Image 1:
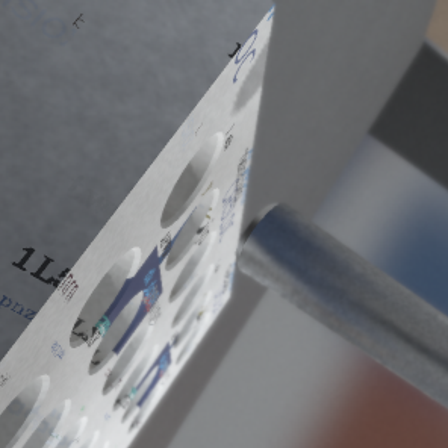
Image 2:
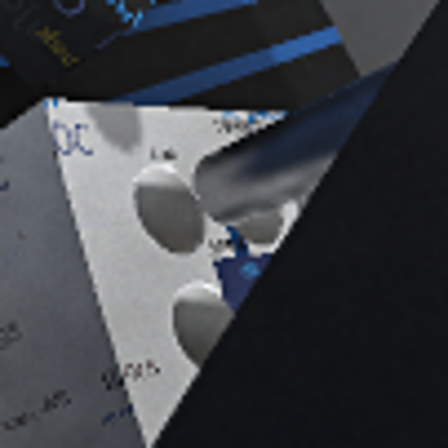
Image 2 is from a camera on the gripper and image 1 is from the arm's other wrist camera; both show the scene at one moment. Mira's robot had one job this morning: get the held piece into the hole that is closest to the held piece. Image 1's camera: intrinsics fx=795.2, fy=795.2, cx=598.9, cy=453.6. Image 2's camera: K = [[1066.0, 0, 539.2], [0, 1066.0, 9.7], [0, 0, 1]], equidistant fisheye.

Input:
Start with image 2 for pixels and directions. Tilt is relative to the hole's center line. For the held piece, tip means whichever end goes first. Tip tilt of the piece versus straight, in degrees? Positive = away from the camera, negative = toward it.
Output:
+8.1°
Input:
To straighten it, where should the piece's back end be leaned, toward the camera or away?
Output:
It should be leaned away from the camera.
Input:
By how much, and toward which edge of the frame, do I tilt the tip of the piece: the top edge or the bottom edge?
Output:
2.6° toward the bottom edge
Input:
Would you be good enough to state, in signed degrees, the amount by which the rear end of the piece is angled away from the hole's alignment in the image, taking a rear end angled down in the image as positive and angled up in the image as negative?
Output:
+2.6°
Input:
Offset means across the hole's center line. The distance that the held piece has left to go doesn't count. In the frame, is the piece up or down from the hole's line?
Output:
It's down from the line in the frame.
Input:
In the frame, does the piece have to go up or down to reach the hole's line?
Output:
It has to go up in the frame.
